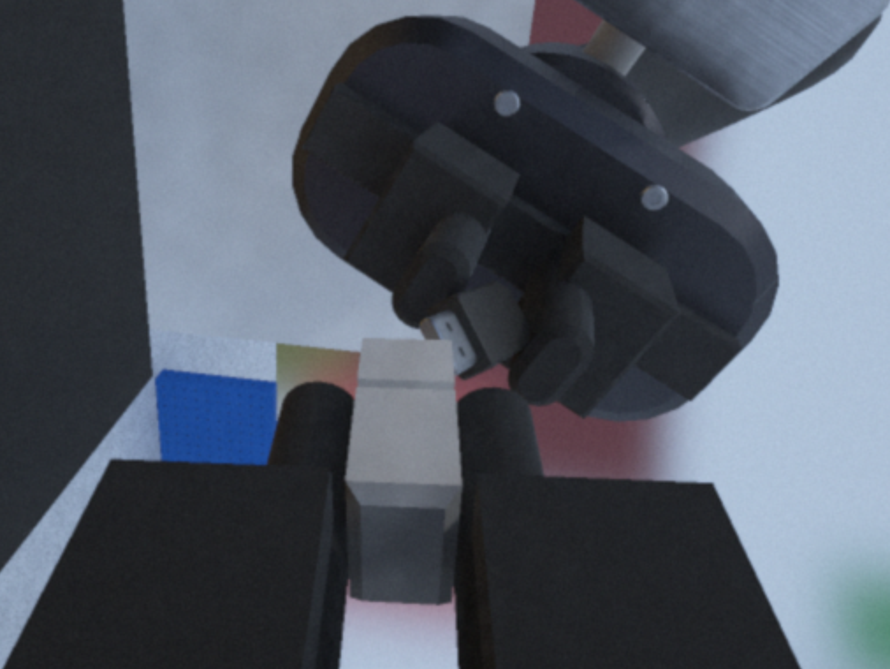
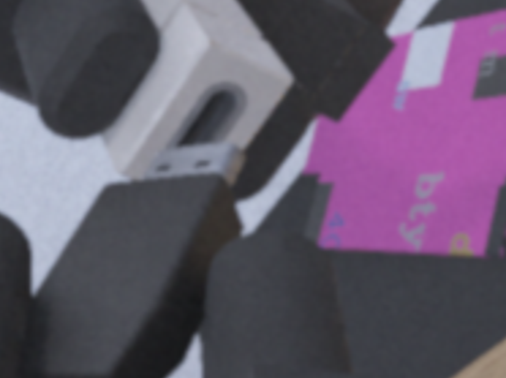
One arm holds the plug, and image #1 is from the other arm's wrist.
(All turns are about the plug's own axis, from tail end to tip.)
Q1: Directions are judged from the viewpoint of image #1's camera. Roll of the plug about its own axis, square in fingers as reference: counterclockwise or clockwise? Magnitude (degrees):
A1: 25 degrees clockwise
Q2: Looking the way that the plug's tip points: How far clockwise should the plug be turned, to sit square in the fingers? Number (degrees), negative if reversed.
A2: 25
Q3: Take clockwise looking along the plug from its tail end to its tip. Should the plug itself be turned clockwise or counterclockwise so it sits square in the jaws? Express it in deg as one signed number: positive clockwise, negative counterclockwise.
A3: 25
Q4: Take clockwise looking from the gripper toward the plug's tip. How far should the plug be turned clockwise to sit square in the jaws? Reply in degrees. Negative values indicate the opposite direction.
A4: 25
